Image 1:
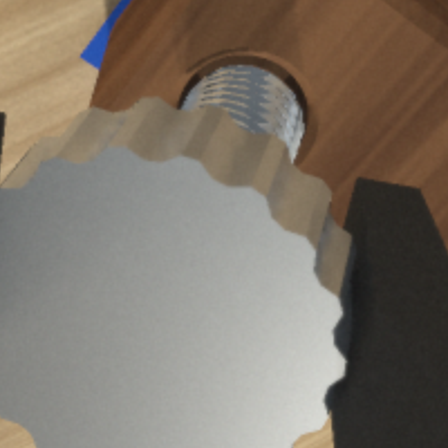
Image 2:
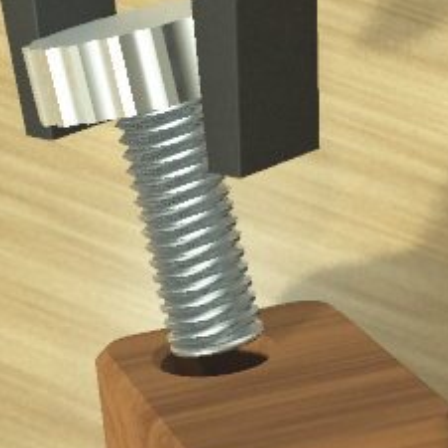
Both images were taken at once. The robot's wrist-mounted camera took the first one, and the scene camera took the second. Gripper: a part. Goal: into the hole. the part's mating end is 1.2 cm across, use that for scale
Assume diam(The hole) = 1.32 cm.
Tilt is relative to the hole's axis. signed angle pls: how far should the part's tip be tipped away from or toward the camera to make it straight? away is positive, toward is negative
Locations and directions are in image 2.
+7°
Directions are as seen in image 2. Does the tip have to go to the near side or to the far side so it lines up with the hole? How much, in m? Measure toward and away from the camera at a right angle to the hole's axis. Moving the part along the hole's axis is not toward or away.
0.0004 m to the near side
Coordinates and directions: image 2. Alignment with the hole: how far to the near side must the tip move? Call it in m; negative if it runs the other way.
0.0004
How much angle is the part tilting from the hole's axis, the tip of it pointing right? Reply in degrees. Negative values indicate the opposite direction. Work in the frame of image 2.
7
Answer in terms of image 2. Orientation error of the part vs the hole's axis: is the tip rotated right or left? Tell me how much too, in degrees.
7° right
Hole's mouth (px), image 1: x=242, y=120
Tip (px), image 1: x=244, y=118
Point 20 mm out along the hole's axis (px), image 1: x=240, y=215
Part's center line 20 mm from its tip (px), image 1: x=202, y=207
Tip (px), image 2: x=217, y=342
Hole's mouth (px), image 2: x=213, y=352
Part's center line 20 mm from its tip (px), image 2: x=179, y=184
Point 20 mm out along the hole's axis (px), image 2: x=196, y=196
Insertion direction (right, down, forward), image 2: [0.14, 0.94, 0.32]
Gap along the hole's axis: 0.0011 m
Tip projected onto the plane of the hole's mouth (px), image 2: x=218, y=350
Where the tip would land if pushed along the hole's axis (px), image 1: x=244, y=113
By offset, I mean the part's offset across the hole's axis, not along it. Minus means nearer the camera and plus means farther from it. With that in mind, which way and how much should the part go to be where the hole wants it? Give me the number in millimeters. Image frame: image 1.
+0.7 mm
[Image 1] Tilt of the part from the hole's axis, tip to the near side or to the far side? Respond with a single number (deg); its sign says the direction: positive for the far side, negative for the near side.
1
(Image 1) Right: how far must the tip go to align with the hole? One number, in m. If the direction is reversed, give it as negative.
-0.0002
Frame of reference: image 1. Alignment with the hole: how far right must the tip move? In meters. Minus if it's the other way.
-0.0002
